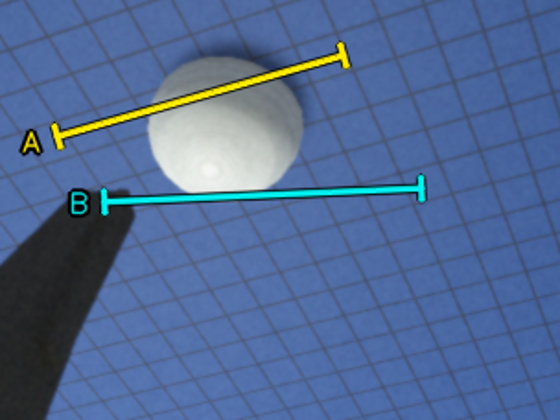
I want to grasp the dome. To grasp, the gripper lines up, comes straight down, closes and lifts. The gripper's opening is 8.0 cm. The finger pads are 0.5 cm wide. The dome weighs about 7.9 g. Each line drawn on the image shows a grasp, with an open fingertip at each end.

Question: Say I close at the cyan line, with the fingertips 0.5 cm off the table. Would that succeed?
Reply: No
